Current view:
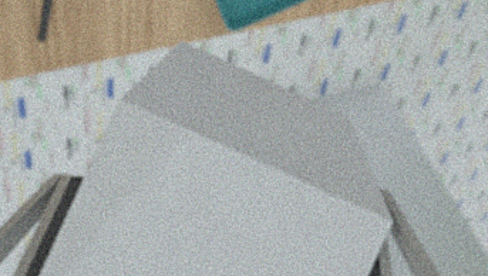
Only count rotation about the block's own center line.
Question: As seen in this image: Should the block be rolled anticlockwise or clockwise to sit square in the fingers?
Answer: Anticlockwise
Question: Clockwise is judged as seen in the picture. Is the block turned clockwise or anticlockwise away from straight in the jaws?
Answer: Clockwise
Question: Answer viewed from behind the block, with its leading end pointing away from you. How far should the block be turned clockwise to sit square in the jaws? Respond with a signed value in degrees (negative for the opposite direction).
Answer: -21.7
